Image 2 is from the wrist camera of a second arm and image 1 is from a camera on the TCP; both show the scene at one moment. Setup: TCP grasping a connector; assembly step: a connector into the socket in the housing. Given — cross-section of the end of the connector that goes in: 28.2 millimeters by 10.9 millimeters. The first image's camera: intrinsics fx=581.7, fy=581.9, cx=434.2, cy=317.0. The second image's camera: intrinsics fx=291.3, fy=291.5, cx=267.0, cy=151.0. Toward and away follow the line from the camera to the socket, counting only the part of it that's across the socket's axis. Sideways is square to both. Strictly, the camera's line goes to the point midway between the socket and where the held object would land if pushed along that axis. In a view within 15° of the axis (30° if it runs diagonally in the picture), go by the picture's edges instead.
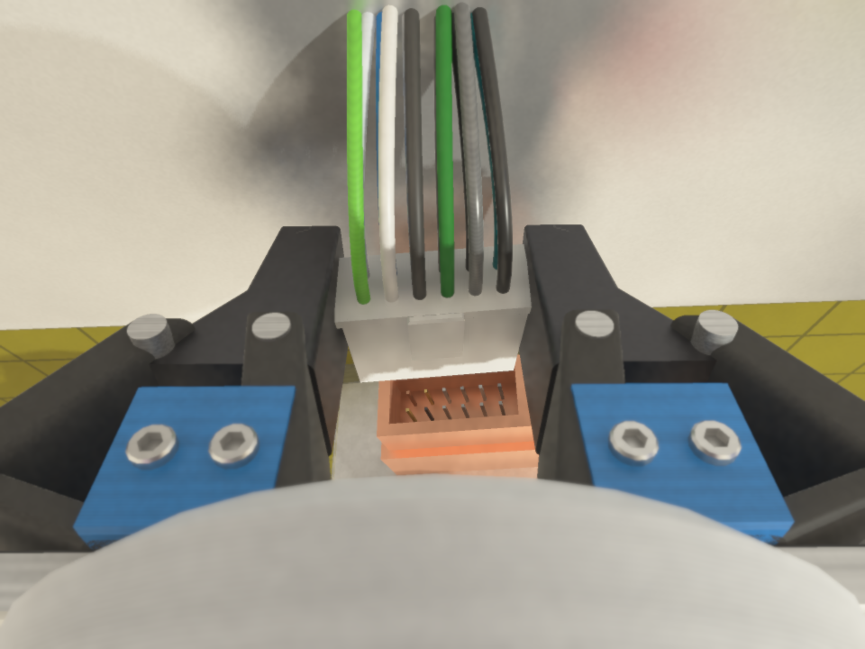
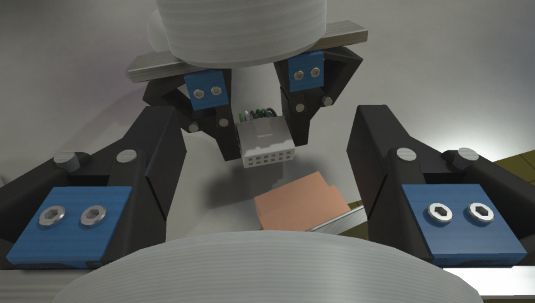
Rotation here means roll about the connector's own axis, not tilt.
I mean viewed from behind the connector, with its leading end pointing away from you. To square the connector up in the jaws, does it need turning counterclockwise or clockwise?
clockwise
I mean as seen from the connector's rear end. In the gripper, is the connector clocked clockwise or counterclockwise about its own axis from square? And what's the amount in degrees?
counterclockwise, 4°
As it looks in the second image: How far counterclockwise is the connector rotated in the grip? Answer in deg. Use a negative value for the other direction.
-4
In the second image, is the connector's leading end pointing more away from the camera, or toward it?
toward
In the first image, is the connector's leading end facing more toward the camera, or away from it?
away
